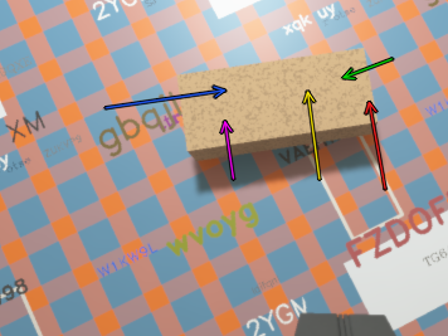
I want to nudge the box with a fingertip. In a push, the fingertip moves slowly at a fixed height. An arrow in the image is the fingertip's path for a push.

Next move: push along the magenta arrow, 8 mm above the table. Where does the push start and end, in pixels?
From (233, 178) to (225, 121)

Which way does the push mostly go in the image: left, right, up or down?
up

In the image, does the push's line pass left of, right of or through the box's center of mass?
Left of it

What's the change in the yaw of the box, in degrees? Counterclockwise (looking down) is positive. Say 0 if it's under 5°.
-24
